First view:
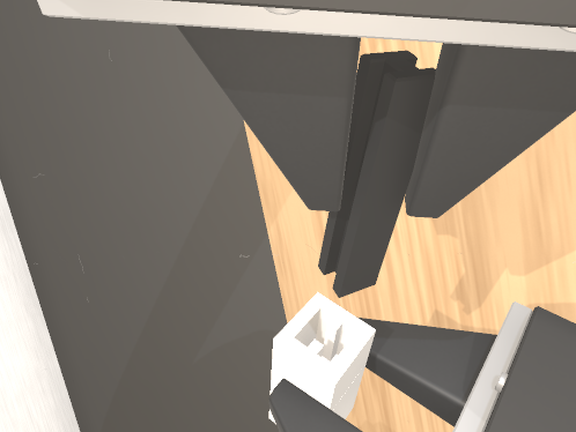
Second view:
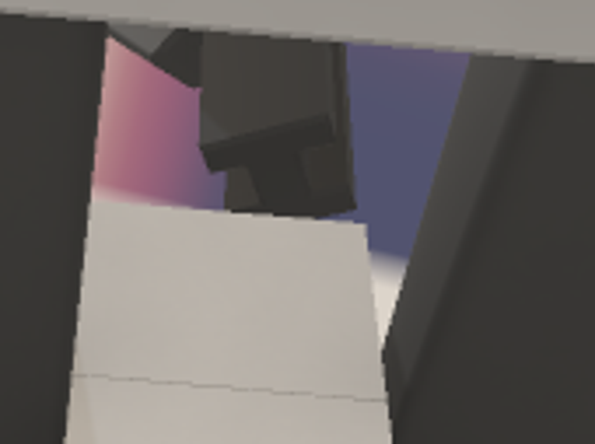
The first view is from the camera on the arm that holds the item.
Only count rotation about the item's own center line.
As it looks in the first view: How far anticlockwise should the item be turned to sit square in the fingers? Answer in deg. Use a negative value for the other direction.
-31
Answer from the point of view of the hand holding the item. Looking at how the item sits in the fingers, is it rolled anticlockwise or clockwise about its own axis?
Anticlockwise
